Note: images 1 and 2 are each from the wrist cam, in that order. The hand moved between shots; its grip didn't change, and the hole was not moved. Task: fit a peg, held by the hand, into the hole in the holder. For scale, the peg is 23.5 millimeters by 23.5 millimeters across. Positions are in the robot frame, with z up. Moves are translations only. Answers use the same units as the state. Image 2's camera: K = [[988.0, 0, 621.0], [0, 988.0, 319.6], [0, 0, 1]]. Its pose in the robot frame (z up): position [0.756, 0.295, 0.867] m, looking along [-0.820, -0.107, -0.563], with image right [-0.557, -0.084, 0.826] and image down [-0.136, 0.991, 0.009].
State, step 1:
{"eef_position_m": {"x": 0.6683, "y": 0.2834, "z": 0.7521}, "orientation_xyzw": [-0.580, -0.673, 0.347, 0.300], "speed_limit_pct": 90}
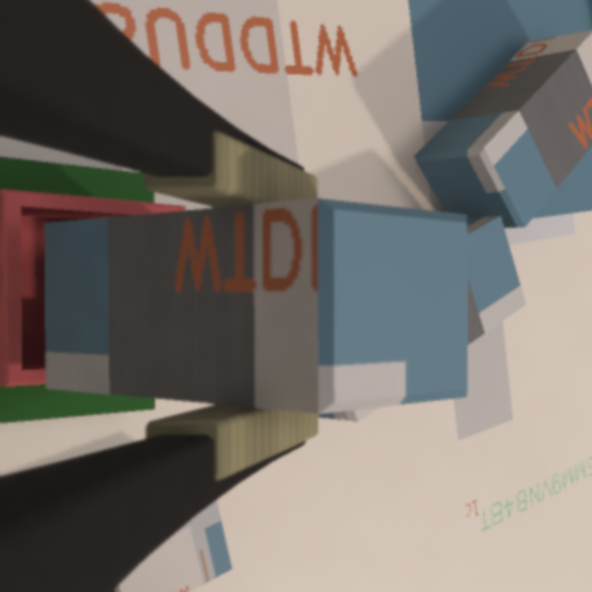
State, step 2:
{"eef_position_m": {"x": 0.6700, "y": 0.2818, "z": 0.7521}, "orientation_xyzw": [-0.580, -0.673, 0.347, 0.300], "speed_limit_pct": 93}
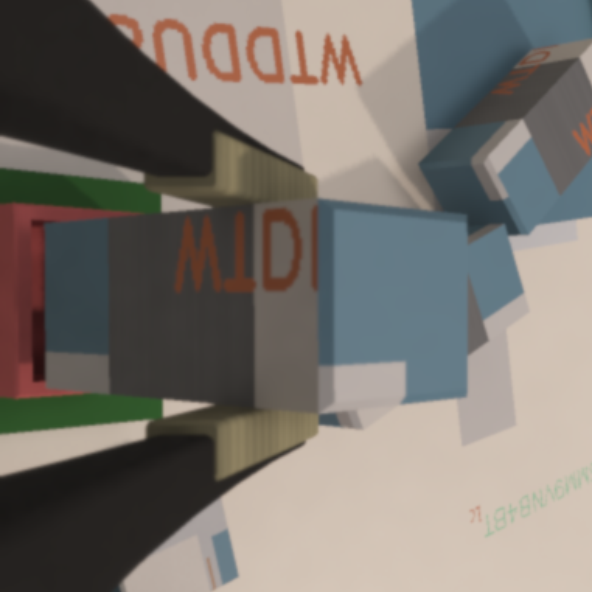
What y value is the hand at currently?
0.2818
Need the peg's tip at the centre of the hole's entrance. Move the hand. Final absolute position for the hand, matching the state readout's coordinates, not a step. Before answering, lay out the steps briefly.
Now at {"x": 0.6700, "y": 0.2818, "z": 0.7521}
Move by {"x": -0.0006, "y": -0.0008, "z": -0.0040}
x: 0.6700 - 0.0006 = 0.6694
y: 0.2818 - 0.0008 = 0.2810
z: 0.7521 - 0.0040 = 0.7481
=> {"x": 0.6694, "y": 0.2810, "z": 0.7481}
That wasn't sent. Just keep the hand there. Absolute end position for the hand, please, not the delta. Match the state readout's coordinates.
{"x": 0.6700, "y": 0.2818, "z": 0.7521}
